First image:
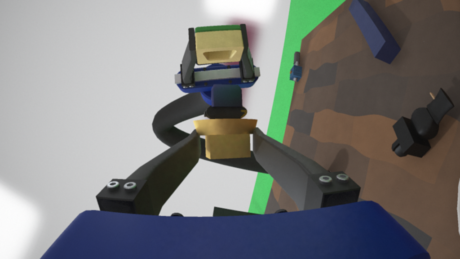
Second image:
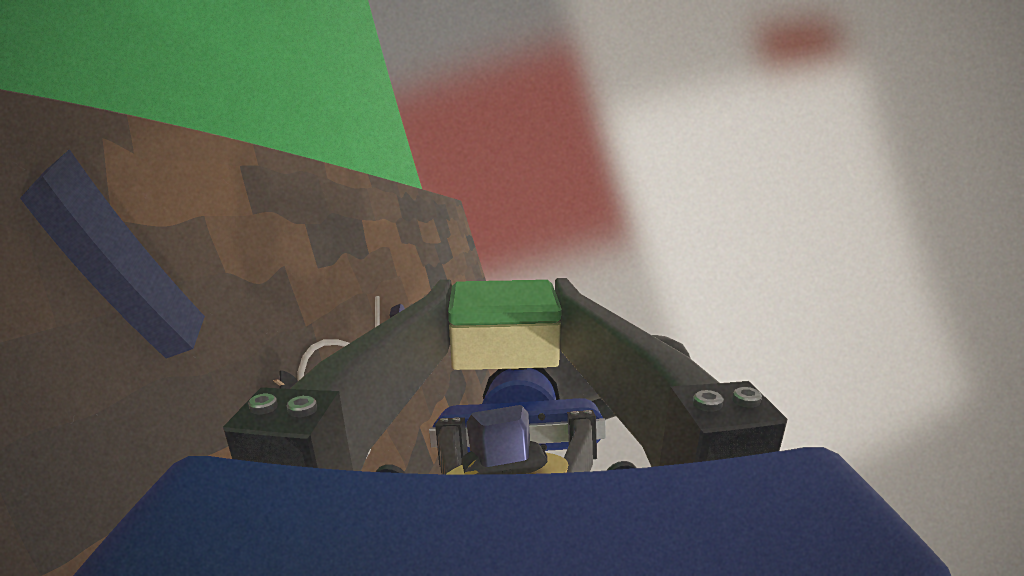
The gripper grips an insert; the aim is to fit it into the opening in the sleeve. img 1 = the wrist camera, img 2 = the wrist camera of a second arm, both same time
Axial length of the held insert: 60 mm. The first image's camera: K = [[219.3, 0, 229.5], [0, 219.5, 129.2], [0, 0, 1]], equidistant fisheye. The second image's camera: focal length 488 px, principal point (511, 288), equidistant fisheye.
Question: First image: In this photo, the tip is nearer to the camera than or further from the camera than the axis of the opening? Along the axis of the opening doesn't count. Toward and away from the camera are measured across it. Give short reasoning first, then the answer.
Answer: Tip at (225, 86), opening at (219, 55)
Gap along the axis ≈ 26.2 mm
Pushed straight in, it lands at (222, 59)
Its miss has a component of 3.7 px further from the camera
Scale that way ≈ 0.52 px/mm
Offset = 3.7 / 0.52 = 7.1 mm
=> Further

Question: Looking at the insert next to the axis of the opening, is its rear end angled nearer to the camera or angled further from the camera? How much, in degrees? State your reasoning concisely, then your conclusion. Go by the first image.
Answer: If it were straight, the insert would be seen about 70° from end-on
It's seen about 76° from end-on
Its rear end leans 76 - 70 = 6° further from the camera, so its tip points nearer to the camera
=> Further, 6°

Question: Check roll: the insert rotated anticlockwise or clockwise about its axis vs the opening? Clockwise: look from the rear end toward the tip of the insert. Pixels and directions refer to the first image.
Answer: Clockwise

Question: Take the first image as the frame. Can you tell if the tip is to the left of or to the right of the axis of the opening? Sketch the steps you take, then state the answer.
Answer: Tip at (225, 86), opening at (219, 55)
Gap along the axis ≈ 26.2 mm
Pushed straight in, it lands at (222, 59)
Its miss has a component of 2.1 px to the right
Scale that way ≈ 1.14 px/mm
Offset = 2.1 / 1.14 = 1.8 mm
=> Right
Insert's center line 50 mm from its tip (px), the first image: (226, 144)
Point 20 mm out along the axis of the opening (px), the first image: (221, 76)
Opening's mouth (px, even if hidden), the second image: (504, 349)
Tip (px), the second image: (499, 415)
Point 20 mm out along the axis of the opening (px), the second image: (504, 392)
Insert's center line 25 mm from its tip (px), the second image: (504, 465)
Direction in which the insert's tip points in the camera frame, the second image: [-0.08, -0.96, -0.27]
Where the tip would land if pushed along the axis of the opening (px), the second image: (498, 359)

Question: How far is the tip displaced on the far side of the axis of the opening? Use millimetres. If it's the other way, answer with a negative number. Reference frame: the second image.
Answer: -7.1

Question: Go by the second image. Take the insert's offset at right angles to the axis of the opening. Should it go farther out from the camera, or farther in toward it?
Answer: Farther out from the camera, 7.1 mm.
